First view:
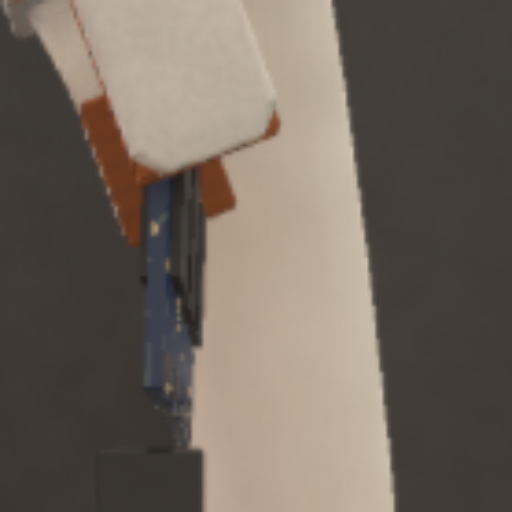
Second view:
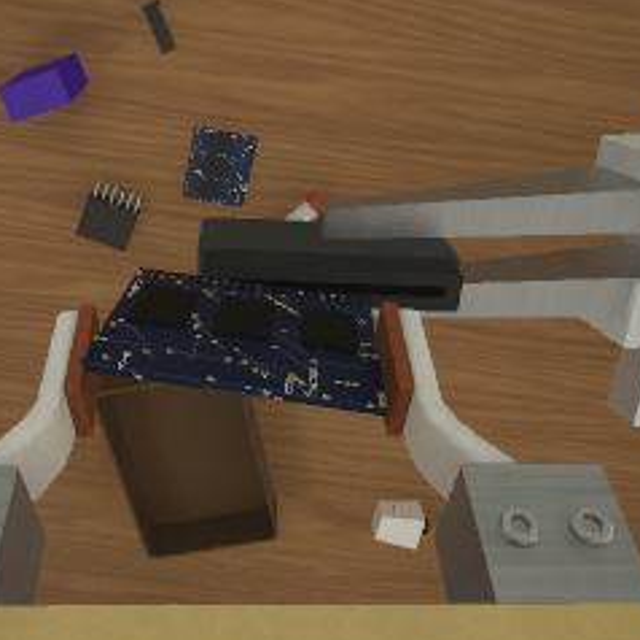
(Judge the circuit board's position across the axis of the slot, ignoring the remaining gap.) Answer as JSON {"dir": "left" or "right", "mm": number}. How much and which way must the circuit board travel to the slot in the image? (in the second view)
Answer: {"dir": "right", "mm": 15}
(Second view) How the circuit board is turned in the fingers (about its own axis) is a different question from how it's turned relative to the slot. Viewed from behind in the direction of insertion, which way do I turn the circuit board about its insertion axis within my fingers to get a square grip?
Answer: Anticlockwise
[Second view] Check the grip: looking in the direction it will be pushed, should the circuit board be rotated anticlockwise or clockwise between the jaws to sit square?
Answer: It should be rotated anticlockwise between the jaws.
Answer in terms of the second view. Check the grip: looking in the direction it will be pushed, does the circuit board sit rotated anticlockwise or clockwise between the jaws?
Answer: It sits rotated clockwise between the jaws.
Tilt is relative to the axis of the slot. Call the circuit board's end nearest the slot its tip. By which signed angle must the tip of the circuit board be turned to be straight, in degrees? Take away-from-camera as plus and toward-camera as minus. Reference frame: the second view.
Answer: -3°
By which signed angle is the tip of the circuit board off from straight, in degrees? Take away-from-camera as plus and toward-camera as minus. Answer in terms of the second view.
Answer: +3°
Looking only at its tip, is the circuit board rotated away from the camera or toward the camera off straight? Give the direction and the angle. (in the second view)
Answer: Away from the camera, 3°
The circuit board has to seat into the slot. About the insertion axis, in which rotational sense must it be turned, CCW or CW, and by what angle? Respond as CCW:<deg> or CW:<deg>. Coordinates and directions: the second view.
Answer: CCW:3
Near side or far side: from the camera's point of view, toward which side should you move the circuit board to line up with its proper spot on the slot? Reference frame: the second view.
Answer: Far side
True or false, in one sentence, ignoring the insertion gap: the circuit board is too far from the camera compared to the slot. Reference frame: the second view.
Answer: False, it is not too far from the camera.
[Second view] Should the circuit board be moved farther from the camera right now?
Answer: Yes
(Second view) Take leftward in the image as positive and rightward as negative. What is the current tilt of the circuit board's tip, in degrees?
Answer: -6°
